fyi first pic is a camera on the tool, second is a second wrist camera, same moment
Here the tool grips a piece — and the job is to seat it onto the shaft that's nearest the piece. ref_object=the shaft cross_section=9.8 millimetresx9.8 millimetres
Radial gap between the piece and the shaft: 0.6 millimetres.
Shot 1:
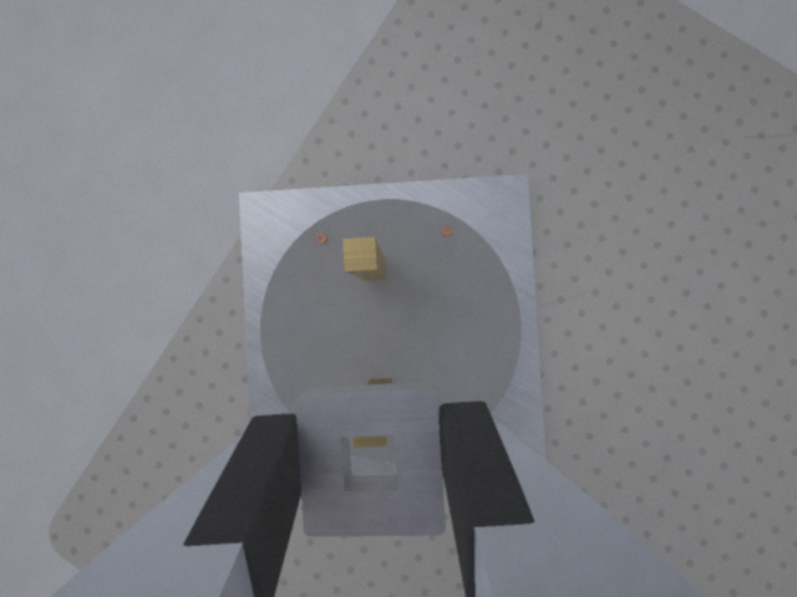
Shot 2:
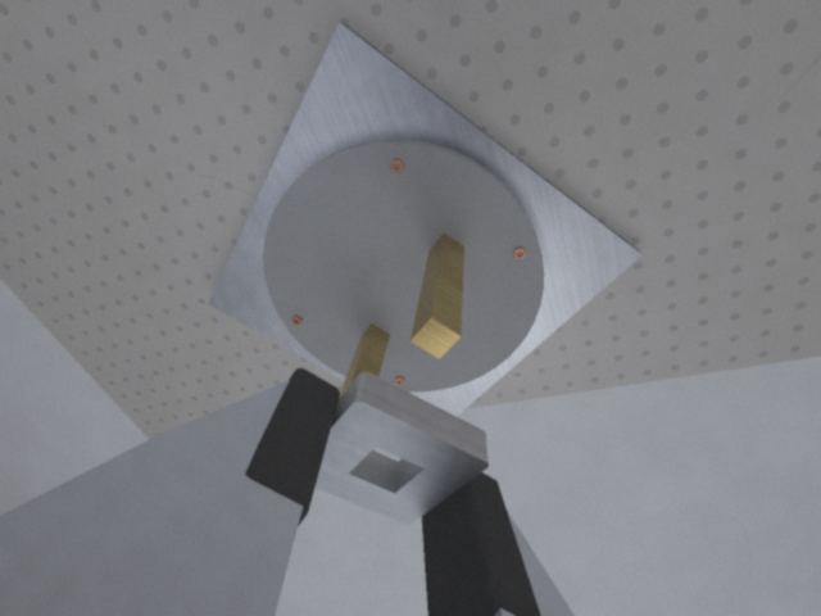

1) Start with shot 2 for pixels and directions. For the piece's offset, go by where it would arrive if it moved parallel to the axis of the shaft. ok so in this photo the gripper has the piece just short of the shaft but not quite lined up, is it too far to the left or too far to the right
too far to the left
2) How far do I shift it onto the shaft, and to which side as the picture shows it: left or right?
6.7 mm to the right
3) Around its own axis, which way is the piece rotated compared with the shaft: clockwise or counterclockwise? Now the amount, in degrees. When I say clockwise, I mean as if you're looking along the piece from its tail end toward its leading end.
1° counterclockwise
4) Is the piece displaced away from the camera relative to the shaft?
Yes
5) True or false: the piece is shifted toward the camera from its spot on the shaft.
False
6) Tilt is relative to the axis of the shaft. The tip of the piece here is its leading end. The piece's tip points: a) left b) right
a
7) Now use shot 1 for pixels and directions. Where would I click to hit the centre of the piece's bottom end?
[374, 450]
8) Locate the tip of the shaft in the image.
[369, 430]
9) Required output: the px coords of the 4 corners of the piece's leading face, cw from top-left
[306, 387], [436, 381], [445, 515], [314, 517]
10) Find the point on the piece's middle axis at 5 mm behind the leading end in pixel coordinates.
[371, 458]
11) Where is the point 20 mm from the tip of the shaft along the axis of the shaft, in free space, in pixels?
[361, 455]
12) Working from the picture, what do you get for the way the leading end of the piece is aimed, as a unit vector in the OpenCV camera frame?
[0.10, 0.02, 0.99]
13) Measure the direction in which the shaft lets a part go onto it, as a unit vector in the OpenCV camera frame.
[0.03, 0.02, 1.00]
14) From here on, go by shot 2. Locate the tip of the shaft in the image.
[435, 339]
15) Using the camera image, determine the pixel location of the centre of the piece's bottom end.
[390, 439]
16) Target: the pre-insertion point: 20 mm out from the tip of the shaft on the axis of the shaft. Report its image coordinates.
[428, 391]
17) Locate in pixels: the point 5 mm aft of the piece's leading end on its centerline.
[387, 460]
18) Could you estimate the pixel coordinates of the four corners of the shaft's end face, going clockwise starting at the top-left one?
[431, 317], [461, 336], [439, 358], [410, 341]
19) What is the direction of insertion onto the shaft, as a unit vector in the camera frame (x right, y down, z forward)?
[0.13, -0.53, 0.84]
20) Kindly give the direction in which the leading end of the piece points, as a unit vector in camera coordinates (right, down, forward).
[0.08, -0.57, 0.82]
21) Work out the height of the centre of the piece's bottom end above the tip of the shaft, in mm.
32.7
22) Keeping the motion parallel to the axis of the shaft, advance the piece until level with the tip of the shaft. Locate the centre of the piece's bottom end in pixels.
[409, 343]
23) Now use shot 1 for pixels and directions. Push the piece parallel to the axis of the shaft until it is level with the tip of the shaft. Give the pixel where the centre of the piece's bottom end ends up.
[383, 410]
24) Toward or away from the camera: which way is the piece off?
Toward the camera
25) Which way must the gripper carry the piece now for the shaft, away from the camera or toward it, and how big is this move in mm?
Away from the camera, 6.9 mm.
